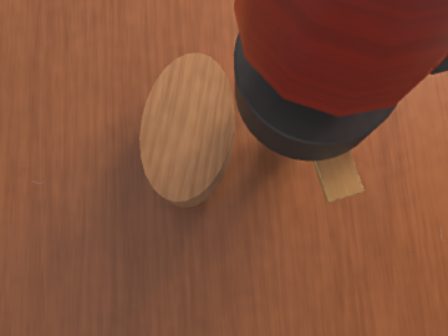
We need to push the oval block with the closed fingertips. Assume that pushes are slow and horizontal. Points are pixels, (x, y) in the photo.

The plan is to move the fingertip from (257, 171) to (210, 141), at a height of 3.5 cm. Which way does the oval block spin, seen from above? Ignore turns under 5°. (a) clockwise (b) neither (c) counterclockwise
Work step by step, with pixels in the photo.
In the photo, it goes mostly left.
The center of mass is at (190, 132). Projected to the push's height, it's at (188, 127).
The push's line passes through the center of mass.
Pushing left, through the center of mass, slides it with almost no turn.
Answer: b
